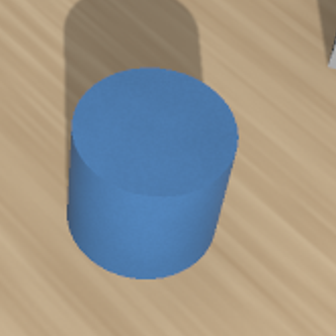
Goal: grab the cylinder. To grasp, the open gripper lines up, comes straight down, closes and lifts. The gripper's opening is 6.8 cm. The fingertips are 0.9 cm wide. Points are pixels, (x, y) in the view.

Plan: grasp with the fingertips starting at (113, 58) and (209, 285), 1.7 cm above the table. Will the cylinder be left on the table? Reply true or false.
false
